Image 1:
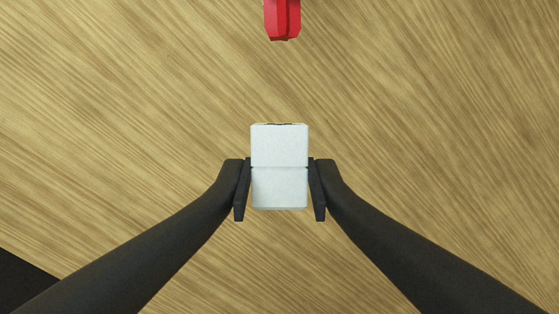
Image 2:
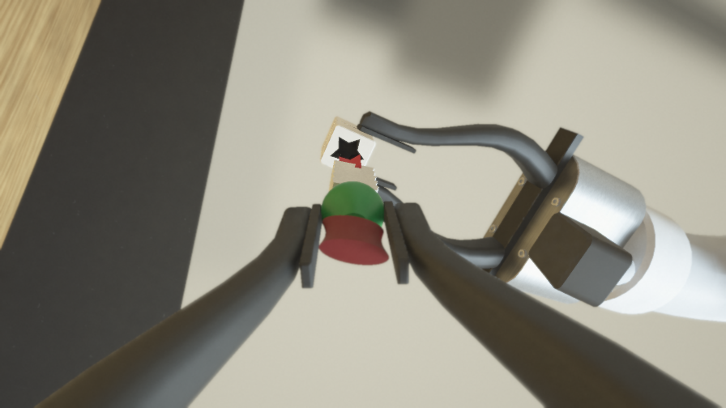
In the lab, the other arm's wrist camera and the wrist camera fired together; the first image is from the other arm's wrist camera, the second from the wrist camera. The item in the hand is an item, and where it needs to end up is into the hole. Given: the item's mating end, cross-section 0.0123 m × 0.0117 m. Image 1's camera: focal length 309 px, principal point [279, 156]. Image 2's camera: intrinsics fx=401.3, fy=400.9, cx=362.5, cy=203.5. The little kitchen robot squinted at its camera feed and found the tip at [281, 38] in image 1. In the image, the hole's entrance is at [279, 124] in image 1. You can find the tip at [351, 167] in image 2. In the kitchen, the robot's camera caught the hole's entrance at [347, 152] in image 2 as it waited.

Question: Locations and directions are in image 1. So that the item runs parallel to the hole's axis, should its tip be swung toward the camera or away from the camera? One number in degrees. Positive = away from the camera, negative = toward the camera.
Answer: 1.2
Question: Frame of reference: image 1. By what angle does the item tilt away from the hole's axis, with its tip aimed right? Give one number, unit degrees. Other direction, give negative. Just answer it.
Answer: 2.1
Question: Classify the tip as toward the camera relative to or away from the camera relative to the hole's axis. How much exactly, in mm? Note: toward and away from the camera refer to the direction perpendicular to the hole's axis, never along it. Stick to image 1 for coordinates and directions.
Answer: Away, 0.1 mm
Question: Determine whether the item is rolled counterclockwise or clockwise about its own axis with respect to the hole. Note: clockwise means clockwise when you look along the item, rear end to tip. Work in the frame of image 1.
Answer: Counterclockwise
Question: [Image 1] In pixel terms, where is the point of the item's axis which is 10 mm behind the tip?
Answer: [280, 6]
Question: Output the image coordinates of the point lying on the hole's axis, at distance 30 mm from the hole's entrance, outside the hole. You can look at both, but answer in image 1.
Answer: [279, 32]
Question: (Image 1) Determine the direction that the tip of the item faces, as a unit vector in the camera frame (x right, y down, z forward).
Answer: [0.04, 0.99, 0.13]
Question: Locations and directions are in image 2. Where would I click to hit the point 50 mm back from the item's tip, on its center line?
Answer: [353, 222]
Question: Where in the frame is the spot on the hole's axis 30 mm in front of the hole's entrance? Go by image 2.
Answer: [350, 170]
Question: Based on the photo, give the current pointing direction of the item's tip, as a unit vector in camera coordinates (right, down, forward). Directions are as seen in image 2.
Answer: [-0.04, -0.37, 0.93]
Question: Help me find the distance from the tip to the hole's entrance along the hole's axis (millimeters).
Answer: 28.2 mm
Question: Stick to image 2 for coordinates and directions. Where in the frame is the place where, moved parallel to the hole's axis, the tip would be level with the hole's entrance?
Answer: [348, 150]
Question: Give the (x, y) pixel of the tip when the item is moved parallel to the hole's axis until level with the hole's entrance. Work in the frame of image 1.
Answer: [281, 124]
